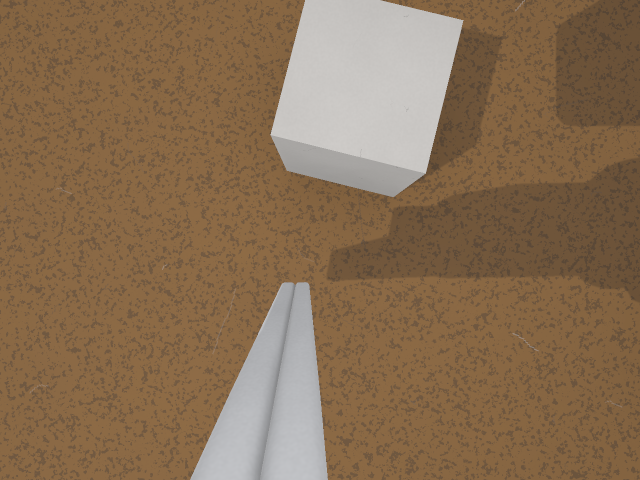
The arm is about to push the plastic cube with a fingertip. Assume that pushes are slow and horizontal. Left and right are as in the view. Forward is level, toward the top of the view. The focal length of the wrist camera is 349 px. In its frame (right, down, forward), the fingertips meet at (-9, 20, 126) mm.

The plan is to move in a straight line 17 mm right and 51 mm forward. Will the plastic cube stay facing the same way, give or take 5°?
Yes

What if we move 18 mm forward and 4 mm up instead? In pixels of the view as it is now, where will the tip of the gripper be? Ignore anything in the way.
(295, 246)

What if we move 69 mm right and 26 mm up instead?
(530, 307)

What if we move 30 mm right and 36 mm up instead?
(400, 314)

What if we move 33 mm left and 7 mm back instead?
(203, 315)

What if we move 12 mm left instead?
(264, 295)
